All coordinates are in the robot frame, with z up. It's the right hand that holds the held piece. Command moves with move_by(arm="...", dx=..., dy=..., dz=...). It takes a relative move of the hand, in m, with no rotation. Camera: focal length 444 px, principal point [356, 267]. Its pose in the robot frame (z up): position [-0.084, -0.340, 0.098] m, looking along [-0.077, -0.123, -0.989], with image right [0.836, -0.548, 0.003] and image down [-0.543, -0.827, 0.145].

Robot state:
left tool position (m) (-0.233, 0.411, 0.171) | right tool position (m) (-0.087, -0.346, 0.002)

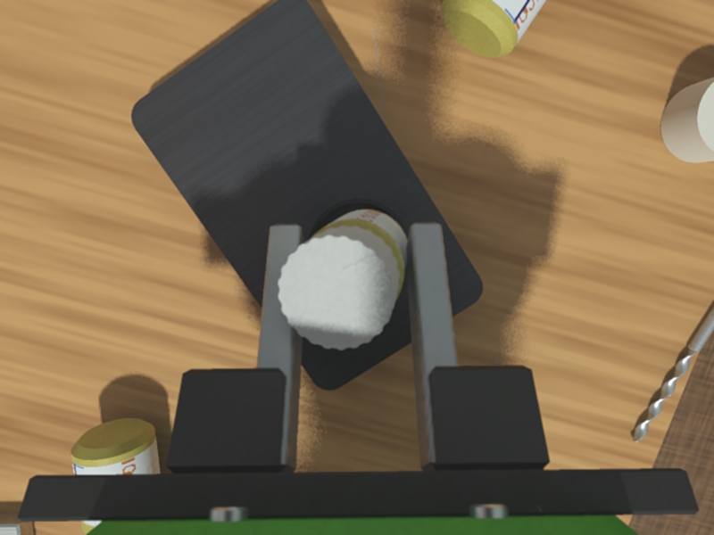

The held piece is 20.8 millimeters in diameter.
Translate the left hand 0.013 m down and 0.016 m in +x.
move_by(arm="left", dx=0.016, dy=0.000, dz=-0.013)
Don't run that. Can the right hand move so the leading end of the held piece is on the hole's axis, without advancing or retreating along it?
move_by(arm="right", dx=-0.002, dy=0.001, dz=0.000)
